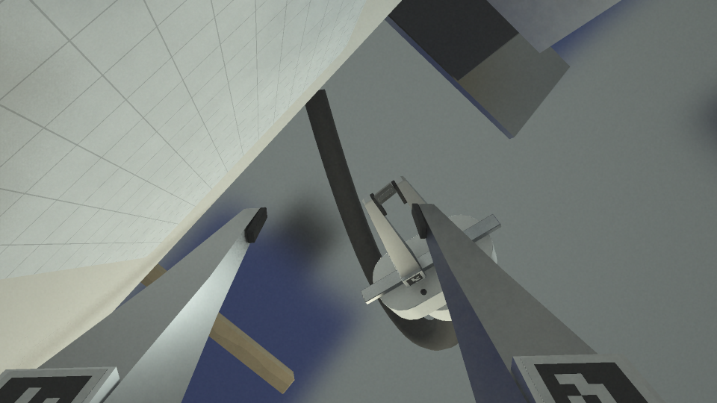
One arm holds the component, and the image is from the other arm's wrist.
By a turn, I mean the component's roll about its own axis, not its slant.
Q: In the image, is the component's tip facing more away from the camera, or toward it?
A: Toward

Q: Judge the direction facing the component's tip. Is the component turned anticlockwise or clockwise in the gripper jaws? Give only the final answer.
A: Anticlockwise
